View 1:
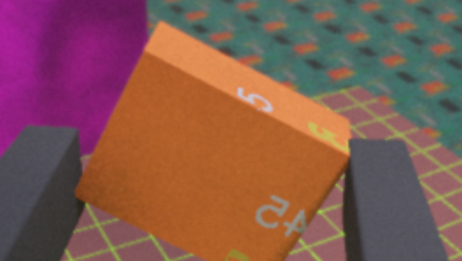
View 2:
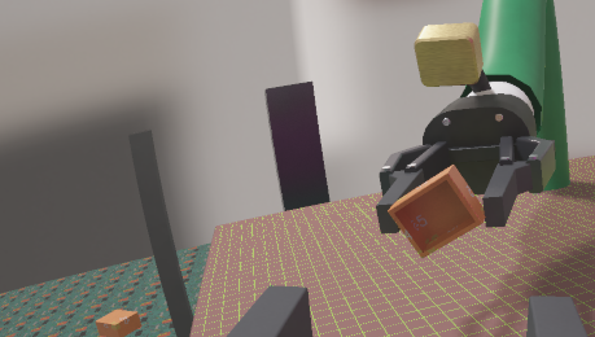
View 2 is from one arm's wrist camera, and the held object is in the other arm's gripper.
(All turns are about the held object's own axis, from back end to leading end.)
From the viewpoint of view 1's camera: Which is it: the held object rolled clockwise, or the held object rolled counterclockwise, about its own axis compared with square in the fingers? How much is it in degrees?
clockwise, 27°

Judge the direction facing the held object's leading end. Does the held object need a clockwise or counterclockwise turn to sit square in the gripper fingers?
clockwise

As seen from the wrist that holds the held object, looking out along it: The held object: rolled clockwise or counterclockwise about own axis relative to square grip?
clockwise

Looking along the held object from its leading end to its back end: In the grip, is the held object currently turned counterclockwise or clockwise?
counterclockwise
